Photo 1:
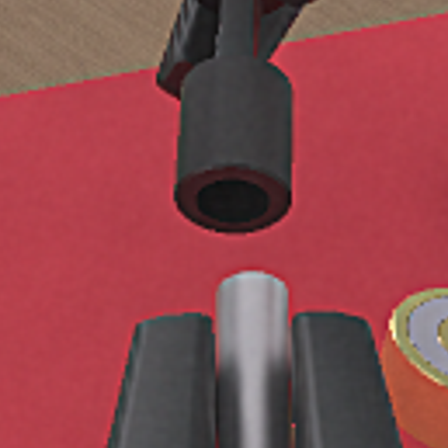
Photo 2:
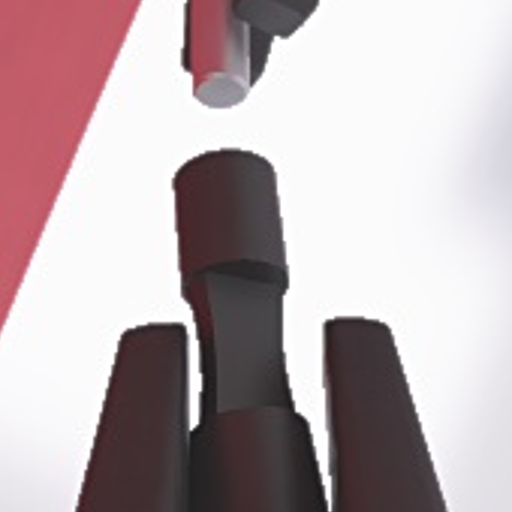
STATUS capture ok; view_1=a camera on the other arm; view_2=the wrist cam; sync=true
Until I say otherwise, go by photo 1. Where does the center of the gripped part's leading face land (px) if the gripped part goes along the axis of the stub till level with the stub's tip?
(233, 282)
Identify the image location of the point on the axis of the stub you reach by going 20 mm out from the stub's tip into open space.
(249, 119)
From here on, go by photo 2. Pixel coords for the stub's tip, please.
(220, 94)
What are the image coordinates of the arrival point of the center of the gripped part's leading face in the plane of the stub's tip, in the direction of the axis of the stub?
(223, 105)
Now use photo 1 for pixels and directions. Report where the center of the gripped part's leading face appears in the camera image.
(232, 201)
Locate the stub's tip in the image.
(251, 290)
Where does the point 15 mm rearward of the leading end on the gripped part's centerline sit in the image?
(237, 75)
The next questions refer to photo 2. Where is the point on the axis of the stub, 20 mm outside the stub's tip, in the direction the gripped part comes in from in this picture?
(222, 262)
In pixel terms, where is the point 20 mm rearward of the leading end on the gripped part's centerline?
(242, 356)
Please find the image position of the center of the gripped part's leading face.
(224, 177)
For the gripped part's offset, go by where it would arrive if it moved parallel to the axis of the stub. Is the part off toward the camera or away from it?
away
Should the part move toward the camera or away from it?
toward
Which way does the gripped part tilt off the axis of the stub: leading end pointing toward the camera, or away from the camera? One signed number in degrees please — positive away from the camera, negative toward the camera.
0
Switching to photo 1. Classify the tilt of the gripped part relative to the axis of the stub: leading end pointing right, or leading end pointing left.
Left
